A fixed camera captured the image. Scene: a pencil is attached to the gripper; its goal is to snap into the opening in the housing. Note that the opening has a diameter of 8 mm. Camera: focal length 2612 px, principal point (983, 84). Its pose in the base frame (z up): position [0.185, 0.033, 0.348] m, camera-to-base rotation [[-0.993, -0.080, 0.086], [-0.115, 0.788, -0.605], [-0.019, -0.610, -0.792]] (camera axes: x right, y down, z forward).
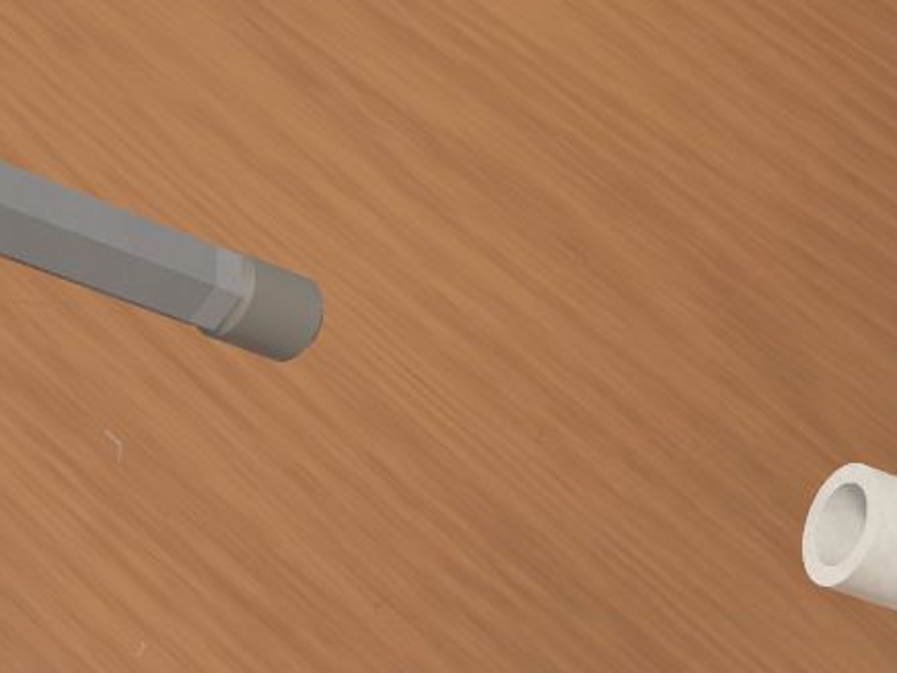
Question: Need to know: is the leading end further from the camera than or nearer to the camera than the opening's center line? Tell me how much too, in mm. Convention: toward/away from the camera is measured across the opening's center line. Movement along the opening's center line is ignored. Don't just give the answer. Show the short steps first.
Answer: Leading end at (301, 323), opening at (840, 524)
Gap along the axis ≈ 54.8 mm
Pushed straight in, it lands at (827, 508)
Its miss has a component of 18.1 px further from the camera
Scale that way ≈ 5.83 px/mm
Offset = 18.1 / 5.83 = 3.1 mm
Final answer: 3.1 mm further
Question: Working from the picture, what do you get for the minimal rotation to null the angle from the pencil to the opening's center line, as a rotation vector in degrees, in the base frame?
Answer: [3, 14, -6]
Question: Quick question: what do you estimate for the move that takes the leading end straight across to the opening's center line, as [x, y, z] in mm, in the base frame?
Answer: [-1.7, 2.3, 1.5]
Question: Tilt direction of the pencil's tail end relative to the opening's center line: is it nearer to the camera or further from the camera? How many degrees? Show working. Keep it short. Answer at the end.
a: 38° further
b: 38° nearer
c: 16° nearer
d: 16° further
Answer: If it were straight, the pencil would be seen about 69° from end-on
It's seen about 53° from end-on
Its tail end leans 69 - 53 = 16° nearer to the camera, so its leading end points further from the camera
Final answer: c
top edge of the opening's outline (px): (855, 482)
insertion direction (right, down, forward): [0.76, 0.37, 0.54]
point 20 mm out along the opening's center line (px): (662, 461)
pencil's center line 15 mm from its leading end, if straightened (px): (131, 263)
